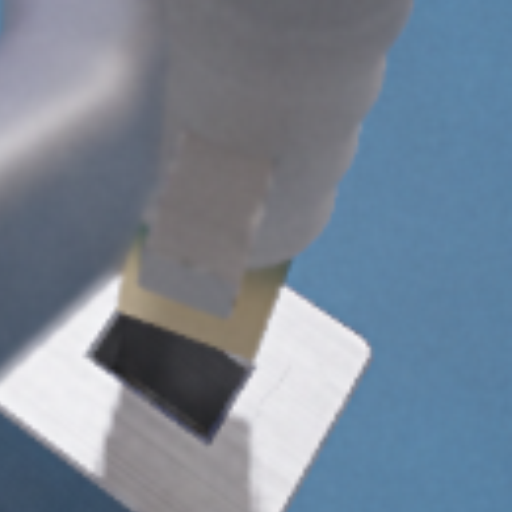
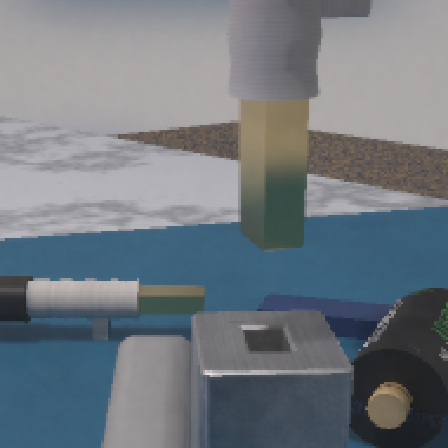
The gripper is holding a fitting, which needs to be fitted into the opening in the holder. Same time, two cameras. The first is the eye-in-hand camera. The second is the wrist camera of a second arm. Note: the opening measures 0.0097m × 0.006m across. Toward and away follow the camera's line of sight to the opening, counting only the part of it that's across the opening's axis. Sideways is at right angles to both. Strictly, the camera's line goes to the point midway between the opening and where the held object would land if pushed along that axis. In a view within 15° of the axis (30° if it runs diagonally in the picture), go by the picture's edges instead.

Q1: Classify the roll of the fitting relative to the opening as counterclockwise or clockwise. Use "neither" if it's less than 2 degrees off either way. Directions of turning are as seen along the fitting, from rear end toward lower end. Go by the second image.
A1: Counterclockwise
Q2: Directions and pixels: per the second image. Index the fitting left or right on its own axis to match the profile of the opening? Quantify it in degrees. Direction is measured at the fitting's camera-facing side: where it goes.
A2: Left, 14.4 degrees
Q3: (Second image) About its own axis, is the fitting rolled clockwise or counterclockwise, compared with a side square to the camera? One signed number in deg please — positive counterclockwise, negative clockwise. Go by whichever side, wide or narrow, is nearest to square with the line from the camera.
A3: 22.4
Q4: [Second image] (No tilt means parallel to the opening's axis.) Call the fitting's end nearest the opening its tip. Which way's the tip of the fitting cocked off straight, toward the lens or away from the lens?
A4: Away
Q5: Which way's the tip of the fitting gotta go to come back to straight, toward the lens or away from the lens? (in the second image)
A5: Toward
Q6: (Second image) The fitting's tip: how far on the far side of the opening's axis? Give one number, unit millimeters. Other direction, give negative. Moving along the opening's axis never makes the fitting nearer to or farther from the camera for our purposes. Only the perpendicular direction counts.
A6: 0
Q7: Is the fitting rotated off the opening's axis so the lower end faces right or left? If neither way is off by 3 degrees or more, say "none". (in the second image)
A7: none
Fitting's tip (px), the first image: x=196, y=297
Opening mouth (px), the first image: x=170, y=360
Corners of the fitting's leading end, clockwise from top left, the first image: x=143, y=237, x=273, y=284, x=251, y=360, x=118, y=310
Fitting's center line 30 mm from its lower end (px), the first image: x=254, y=74
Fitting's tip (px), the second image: x=270, y=239
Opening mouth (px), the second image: x=267, y=338
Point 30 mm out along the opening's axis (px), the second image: x=275, y=118
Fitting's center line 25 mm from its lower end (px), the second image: x=273, y=42
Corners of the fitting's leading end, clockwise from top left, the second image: x=240, y=232, x=276, y=228, x=302, y=247, x=264, y=251
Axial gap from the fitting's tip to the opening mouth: 14 mm
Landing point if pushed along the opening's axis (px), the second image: x=267, y=337
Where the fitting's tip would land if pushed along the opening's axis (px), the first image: x=171, y=361
